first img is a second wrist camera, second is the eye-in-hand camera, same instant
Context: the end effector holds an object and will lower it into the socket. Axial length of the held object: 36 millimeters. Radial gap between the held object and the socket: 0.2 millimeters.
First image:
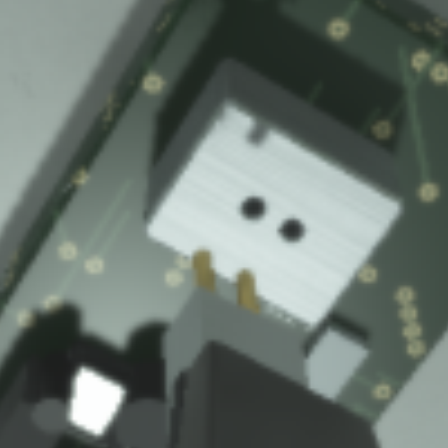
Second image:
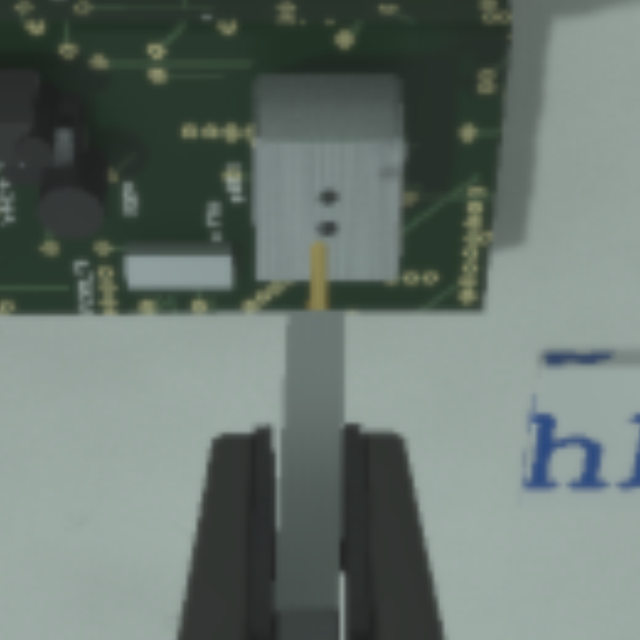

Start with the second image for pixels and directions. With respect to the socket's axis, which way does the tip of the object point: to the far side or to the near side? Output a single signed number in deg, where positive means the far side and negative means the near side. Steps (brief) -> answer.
If it were straight, the object would be seen about 42° from end-on
It's seen about 47° from end-on
Its rear end leans 47 - 42 = 5° to the far side, so its tip points to the near side
Final answer: -5
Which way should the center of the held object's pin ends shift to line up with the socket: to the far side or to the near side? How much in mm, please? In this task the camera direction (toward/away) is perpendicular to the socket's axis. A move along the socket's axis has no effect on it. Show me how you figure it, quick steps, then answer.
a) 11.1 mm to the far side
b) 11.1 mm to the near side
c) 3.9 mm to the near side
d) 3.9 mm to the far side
The second image: tip at (319, 262), socket at (328, 214)
The first image: tip at (223, 267), socket at (273, 219)
Let g be the gap along the axis, d the offset away from the second image's camera, and s the offset to the right in the second image
s ≈ -0.8 mm
In the second image it looks 3.9 mm out along the axis: 0.64 g + 0.76 d = 3.9
In the first image it looks -3.7 mm across the axis (right is positive): 0.83 d + 0.55 s = -3.7
Solving: g = 10.8 mm, d = -3.9 mm
Final answer: d
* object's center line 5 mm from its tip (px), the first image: (228, 305)
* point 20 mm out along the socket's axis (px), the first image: (280, 346)
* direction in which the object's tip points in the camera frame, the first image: [-0.07, -0.60, 0.79]
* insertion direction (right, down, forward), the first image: [0.00, -0.54, 0.84]
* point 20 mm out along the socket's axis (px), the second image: (332, 376)
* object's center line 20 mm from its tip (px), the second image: (313, 458)
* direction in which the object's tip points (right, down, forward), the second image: [0.01, -0.78, 0.63]
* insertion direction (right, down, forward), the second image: [-0.03, -0.71, 0.70]
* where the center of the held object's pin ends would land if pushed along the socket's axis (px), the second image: (318, 180)
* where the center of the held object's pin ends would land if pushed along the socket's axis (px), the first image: (224, 205)
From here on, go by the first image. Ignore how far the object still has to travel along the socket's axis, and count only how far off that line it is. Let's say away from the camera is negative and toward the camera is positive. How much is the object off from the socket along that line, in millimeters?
+1.3 mm
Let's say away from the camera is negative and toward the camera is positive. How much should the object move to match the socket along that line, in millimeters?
-1.3 mm
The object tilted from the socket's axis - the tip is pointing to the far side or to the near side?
near side
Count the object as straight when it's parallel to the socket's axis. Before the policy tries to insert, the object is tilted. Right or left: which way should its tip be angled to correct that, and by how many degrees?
Right, 4 degrees
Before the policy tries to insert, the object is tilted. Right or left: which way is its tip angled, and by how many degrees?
Left, 4 degrees
